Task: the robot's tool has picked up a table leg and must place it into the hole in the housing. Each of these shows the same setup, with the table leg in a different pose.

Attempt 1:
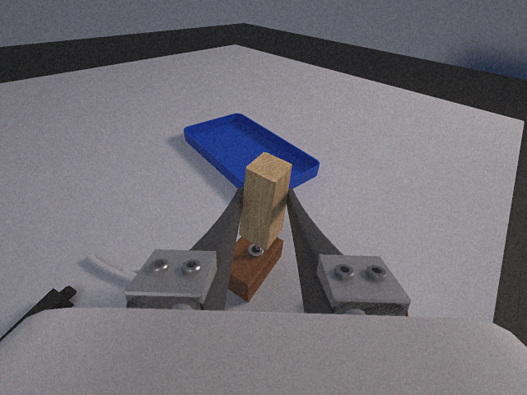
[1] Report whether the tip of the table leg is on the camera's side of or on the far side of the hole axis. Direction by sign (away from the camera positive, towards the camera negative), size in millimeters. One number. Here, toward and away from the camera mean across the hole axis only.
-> 0
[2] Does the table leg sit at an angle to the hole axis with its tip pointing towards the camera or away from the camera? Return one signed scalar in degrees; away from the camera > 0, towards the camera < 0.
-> 3.7
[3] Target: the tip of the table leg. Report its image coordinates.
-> [258, 247]
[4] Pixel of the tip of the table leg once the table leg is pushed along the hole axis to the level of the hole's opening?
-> [258, 249]
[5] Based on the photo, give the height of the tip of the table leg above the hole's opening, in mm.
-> 3 mm

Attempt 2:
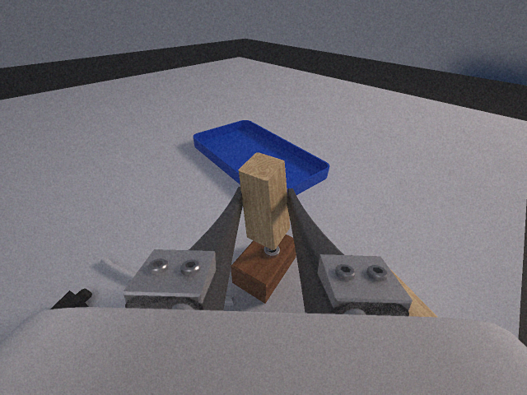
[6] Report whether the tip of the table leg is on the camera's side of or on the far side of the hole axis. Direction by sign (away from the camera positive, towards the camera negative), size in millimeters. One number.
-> 0
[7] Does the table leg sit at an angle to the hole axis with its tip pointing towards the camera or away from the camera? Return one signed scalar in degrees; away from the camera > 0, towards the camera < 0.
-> 6.0
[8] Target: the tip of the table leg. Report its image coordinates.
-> [270, 248]
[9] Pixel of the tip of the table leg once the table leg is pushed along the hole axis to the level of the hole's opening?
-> [270, 248]
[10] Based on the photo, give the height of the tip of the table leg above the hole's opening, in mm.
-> 1 mm

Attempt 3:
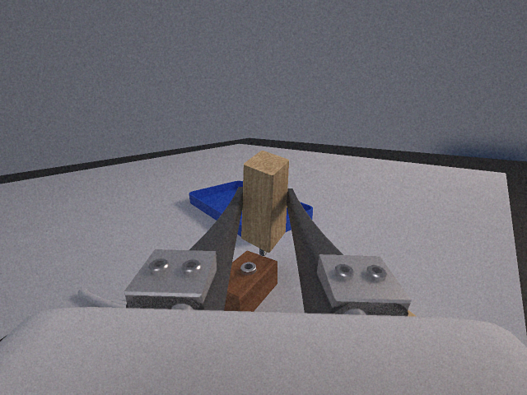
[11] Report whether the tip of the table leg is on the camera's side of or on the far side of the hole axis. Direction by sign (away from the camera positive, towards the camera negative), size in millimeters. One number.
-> -1
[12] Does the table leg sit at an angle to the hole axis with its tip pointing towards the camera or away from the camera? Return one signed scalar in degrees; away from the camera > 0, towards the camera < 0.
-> 19.8
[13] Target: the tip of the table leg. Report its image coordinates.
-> [262, 253]
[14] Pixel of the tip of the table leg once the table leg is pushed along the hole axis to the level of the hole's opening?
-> [263, 266]
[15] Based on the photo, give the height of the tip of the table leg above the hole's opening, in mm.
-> 12 mm

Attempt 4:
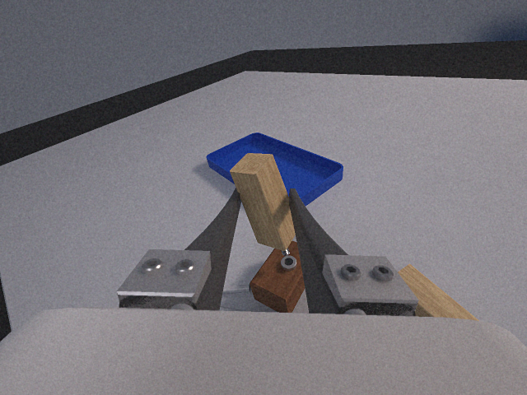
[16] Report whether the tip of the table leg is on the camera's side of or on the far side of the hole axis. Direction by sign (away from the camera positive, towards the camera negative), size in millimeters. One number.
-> 1
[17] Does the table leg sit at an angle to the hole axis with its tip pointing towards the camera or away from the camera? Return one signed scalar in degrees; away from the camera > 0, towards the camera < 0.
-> -0.6
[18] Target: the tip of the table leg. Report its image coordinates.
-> [286, 252]
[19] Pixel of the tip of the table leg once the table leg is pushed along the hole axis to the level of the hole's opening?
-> [287, 260]
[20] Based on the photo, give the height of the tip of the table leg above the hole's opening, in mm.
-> 10 mm

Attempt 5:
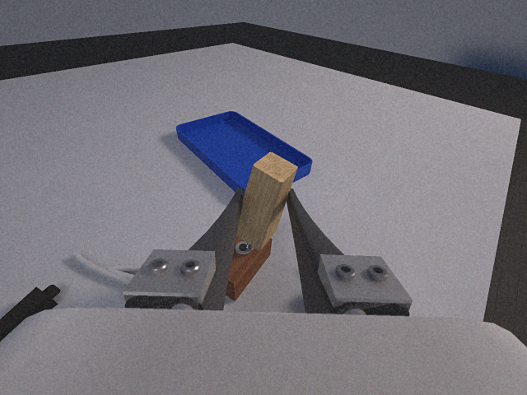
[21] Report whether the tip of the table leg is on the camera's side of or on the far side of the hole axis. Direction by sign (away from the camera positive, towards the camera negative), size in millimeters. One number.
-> -1
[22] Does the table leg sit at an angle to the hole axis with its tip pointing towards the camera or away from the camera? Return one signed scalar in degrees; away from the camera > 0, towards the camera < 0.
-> 3.0
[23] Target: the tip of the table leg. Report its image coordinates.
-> [249, 247]
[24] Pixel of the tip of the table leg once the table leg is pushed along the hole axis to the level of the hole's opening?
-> [249, 248]
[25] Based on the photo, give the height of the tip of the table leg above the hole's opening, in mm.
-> 1 mm

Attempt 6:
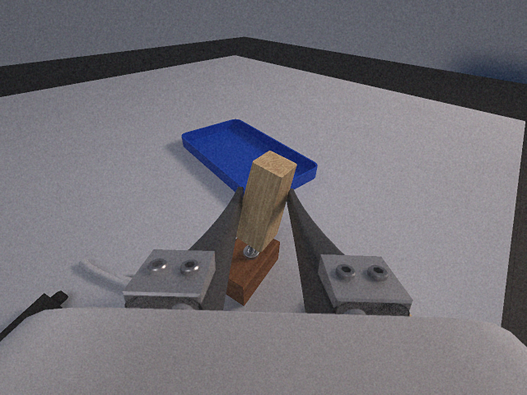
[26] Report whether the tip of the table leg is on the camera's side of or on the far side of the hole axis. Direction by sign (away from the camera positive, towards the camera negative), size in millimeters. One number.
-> -2
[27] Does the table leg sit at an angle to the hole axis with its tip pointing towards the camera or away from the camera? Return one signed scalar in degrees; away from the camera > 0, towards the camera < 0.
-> 0.7
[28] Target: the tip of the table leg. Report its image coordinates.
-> [250, 252]
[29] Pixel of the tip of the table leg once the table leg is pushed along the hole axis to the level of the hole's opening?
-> [250, 252]
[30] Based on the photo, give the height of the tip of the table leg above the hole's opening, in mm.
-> 1 mm
